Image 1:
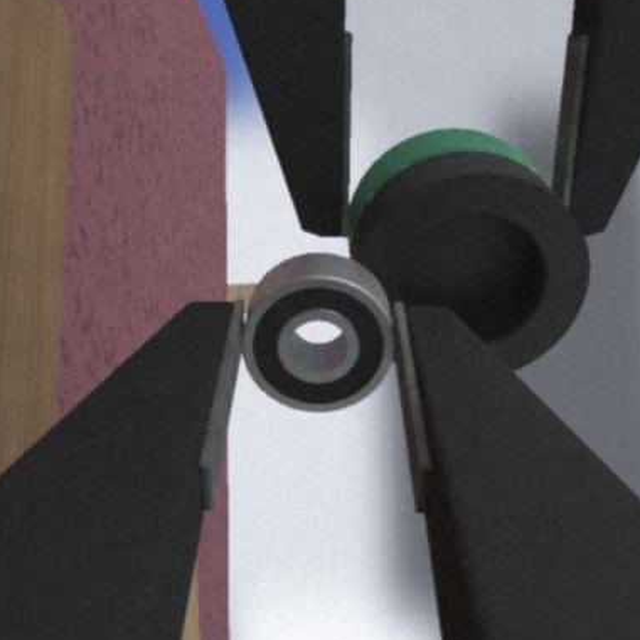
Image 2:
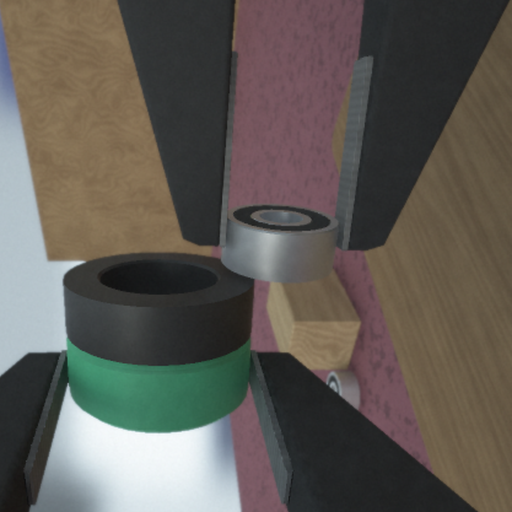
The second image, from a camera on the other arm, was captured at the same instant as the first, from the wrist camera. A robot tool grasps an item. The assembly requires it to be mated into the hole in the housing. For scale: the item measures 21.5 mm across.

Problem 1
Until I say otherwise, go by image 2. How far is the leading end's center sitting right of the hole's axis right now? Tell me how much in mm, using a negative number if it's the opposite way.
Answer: +22.2

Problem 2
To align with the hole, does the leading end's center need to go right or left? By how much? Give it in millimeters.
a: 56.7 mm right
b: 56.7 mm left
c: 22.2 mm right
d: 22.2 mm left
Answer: d

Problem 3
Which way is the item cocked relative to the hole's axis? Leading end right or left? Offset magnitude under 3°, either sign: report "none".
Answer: none

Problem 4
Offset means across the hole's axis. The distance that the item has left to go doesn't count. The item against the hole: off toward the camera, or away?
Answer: away

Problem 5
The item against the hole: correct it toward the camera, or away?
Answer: toward the camera

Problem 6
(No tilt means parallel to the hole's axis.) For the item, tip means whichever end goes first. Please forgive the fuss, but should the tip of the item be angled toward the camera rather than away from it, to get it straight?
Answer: Yes

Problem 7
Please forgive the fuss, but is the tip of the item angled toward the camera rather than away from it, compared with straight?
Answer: No
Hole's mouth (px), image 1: (471, 284)
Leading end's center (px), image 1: (318, 318)
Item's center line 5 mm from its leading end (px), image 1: (318, 334)
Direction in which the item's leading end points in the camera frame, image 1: [-0.01, -0.34, 0.94]
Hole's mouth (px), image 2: (158, 275)
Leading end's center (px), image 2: (275, 262)
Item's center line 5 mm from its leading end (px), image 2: (278, 237)
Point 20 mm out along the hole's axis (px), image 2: (159, 165)
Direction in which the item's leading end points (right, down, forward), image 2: [-0.03, 0.91, 0.41]
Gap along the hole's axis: 1.1 mm
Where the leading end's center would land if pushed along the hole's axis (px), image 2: (275, 267)
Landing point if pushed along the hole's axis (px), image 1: (318, 315)

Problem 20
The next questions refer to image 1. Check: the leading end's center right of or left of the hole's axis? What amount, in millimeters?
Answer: 23.6 mm left

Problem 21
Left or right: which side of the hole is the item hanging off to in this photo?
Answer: left
